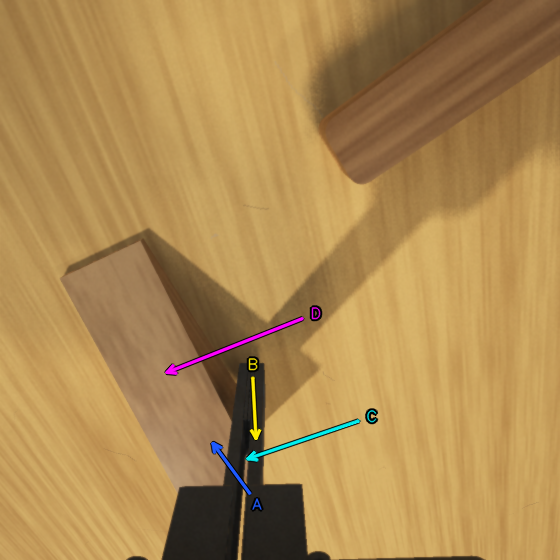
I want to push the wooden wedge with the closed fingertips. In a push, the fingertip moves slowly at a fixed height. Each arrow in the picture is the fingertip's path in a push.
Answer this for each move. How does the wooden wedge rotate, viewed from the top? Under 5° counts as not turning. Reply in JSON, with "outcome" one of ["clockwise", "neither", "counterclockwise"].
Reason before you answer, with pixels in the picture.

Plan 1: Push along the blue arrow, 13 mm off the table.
Center of mass: [184, 395]
Path: [249, 493] to [213, 443]
The line of the push goes through the center of mass.
That leaves almost no lever to turn it.
Answer: {"outcome": "neither"}
